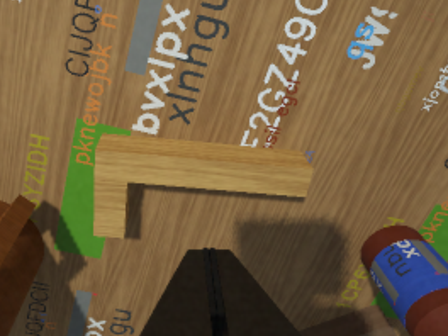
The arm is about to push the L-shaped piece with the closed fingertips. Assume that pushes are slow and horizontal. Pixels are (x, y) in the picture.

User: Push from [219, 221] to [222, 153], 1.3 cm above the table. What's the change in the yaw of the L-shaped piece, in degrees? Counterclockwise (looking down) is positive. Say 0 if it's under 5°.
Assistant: 20
